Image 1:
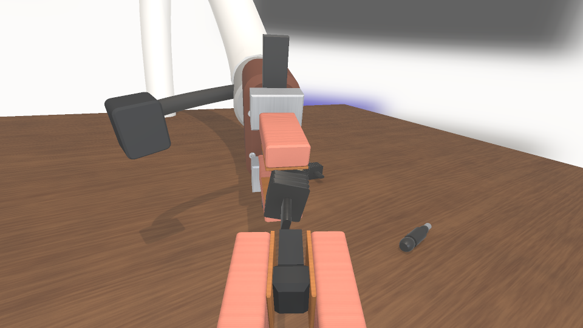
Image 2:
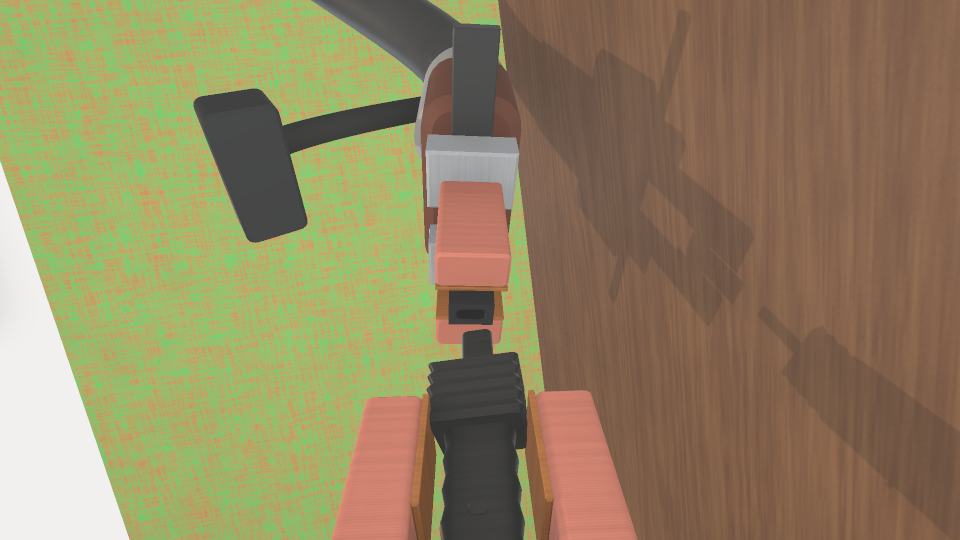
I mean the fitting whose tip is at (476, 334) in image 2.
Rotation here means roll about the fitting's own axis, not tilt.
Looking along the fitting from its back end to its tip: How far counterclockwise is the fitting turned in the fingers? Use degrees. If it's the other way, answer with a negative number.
9

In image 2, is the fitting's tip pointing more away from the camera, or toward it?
Away
